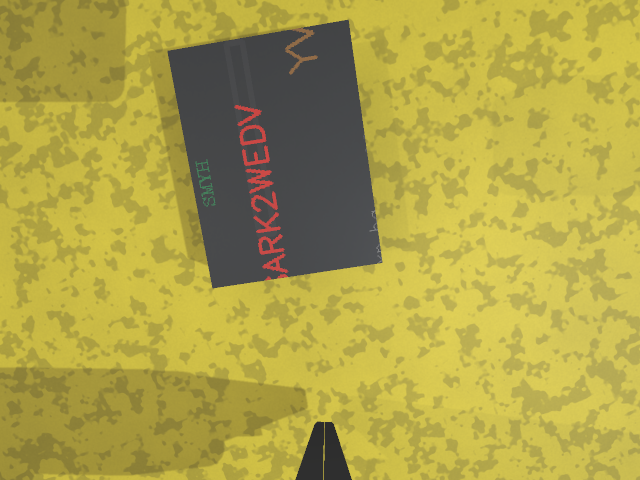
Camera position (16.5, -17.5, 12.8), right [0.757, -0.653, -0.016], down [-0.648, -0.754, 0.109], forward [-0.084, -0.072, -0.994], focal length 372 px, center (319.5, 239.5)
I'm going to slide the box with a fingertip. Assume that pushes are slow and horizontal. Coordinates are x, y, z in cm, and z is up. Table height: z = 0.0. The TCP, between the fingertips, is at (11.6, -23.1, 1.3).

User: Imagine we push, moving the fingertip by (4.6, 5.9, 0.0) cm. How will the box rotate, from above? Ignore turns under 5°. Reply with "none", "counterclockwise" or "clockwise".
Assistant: counterclockwise

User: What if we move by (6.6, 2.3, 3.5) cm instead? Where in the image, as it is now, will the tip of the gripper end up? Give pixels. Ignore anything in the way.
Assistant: (484, 264)
